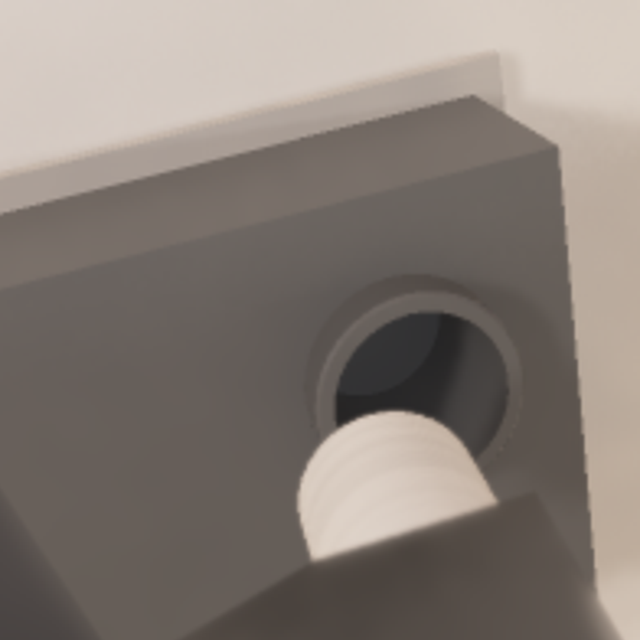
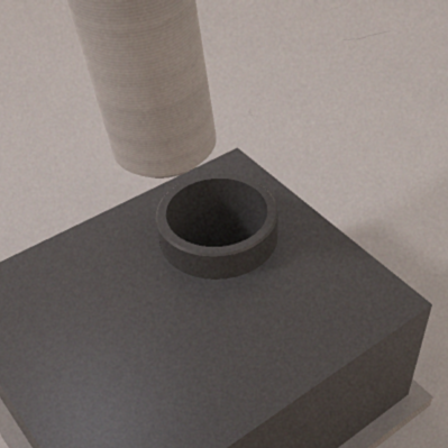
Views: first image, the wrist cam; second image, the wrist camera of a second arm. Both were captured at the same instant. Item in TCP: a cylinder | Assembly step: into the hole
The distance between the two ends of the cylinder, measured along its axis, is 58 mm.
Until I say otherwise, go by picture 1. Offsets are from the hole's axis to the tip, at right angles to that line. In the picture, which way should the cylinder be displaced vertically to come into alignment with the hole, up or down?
Up
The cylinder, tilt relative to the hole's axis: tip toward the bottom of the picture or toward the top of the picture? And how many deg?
1 degree down
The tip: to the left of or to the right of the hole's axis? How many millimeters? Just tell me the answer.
9 mm left
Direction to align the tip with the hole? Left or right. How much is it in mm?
9 mm right
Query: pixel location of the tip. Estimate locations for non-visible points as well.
(384, 490)
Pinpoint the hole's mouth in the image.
(422, 401)
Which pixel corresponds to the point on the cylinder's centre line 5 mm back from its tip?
(394, 511)
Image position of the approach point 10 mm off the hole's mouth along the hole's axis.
(447, 436)
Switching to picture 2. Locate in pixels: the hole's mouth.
(216, 211)
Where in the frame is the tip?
(166, 152)
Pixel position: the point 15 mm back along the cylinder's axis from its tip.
(149, 74)
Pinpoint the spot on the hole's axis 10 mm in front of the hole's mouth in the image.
(213, 170)
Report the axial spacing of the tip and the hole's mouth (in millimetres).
18
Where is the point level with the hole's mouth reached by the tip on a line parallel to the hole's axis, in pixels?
(178, 230)
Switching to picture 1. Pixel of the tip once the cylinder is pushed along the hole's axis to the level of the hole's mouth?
(345, 420)
